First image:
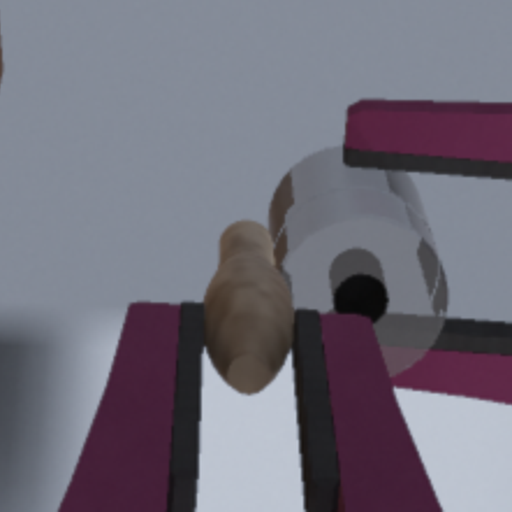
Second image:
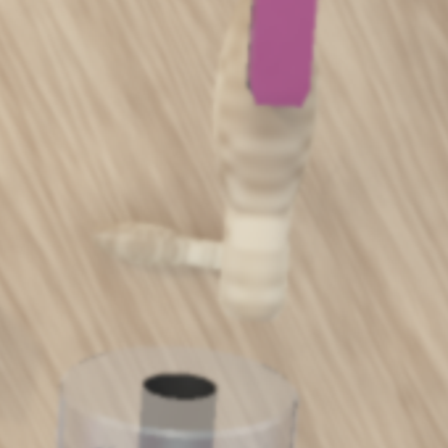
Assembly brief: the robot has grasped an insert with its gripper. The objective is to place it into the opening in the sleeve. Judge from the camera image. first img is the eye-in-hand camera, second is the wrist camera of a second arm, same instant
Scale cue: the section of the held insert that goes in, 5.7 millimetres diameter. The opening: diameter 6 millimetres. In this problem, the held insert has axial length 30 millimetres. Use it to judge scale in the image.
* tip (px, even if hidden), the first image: [245, 242]
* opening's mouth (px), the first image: [360, 300]
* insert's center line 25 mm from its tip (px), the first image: [248, 349]
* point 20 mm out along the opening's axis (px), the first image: [377, 388]
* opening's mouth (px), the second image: [179, 386]
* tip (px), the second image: [251, 312]
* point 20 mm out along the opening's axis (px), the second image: [196, 141]
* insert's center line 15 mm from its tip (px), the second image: [263, 143]
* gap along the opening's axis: 2 mm
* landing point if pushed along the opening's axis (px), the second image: [249, 334]
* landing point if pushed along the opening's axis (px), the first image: [245, 235]
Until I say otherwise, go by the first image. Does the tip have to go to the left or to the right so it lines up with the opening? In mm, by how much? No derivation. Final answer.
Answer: right, 12 mm
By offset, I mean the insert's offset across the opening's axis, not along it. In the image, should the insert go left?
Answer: No
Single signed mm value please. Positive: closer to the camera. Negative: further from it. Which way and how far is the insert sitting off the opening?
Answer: 9
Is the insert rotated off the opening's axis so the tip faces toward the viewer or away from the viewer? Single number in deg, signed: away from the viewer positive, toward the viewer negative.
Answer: 0
